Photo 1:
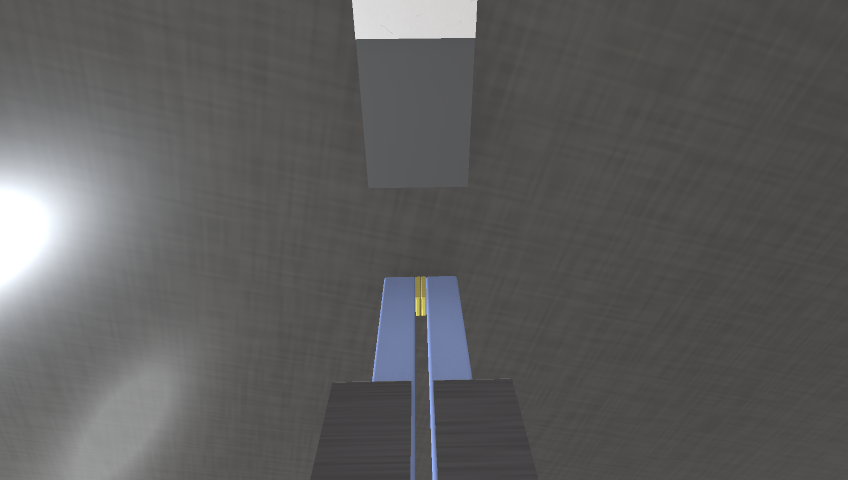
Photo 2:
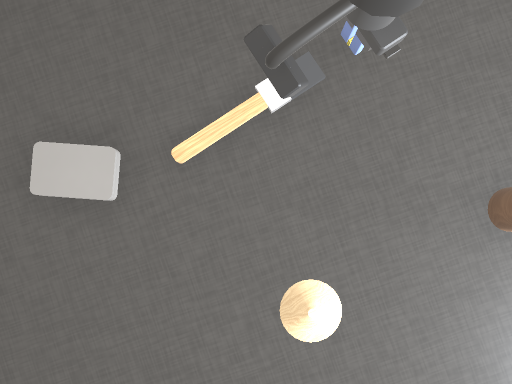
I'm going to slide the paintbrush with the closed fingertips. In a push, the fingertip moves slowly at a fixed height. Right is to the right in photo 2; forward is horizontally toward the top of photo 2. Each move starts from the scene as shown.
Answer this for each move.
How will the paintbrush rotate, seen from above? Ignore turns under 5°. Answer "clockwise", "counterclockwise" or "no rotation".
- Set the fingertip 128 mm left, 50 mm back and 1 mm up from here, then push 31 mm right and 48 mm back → counterclockwise
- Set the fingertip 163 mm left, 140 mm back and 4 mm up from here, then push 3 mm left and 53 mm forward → clockwise
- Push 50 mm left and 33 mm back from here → no rotation
